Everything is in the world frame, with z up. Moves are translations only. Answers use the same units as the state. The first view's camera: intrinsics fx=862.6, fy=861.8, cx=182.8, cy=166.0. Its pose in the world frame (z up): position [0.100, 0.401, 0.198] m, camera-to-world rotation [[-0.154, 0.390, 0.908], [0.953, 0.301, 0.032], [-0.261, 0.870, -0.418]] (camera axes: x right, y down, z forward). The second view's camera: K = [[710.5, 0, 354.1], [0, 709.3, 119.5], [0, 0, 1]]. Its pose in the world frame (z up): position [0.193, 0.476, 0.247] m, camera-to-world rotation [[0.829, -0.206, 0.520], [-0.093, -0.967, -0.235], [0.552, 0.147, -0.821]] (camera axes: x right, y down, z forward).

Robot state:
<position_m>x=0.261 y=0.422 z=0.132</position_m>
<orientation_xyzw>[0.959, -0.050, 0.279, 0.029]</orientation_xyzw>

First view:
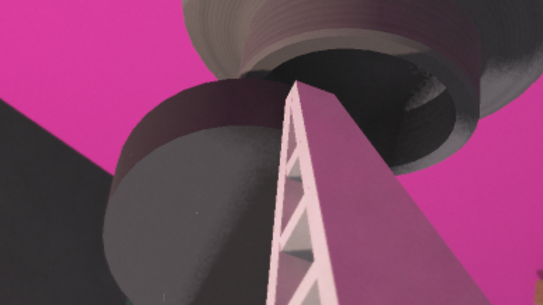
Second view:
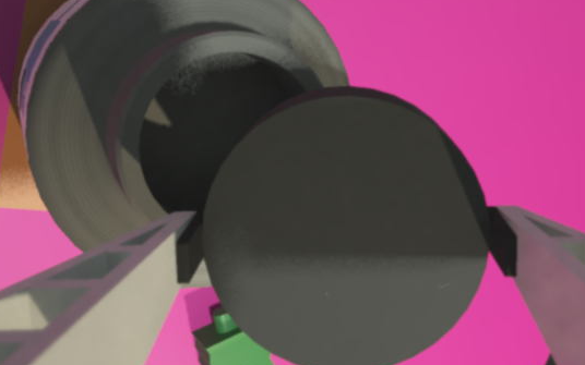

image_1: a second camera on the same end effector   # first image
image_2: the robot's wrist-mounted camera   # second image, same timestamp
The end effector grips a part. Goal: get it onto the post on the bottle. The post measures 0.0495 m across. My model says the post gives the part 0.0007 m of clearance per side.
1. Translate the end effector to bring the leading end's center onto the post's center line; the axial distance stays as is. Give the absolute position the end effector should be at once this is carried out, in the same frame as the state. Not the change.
x=0.243 y=0.439 z=0.129
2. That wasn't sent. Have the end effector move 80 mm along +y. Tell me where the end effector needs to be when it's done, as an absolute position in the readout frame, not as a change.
x=0.261 y=0.502 z=0.132
